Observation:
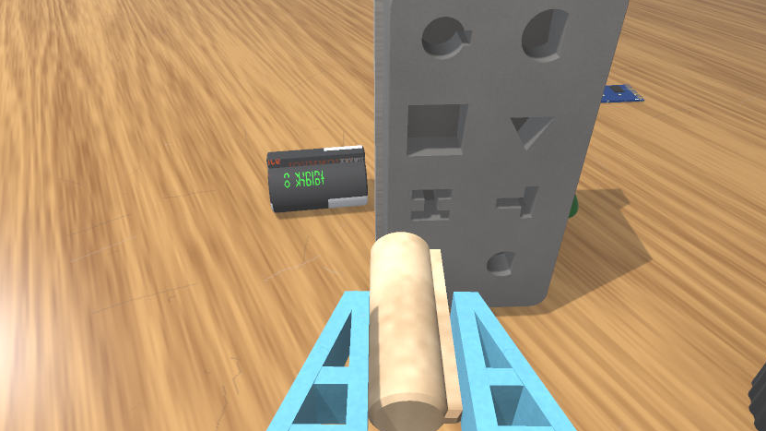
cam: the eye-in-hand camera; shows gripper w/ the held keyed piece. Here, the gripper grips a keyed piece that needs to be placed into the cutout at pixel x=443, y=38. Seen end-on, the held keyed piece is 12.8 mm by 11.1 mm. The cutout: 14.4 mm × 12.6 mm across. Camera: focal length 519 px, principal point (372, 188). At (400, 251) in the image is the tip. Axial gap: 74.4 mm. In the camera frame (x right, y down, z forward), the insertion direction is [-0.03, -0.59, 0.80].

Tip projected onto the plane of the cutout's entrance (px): (381, 80)

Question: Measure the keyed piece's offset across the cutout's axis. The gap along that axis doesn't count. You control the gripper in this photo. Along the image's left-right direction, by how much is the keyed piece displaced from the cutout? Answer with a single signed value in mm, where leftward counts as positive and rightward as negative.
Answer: +20.6 mm

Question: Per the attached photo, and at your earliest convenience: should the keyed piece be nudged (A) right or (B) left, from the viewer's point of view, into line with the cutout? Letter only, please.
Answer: A

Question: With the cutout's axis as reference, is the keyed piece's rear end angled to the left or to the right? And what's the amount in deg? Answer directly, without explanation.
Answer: Left, 2 degrees

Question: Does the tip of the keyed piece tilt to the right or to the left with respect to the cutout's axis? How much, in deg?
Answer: Right, 2 degrees

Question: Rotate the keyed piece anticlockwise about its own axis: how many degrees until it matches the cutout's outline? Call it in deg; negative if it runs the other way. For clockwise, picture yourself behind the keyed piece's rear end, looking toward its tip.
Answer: 1
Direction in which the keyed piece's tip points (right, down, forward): [0.01, -0.60, 0.80]

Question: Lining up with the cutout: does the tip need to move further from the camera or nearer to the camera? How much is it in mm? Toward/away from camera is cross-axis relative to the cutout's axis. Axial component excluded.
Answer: Nearer, 7.6 mm

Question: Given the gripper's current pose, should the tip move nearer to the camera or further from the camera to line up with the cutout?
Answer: Nearer
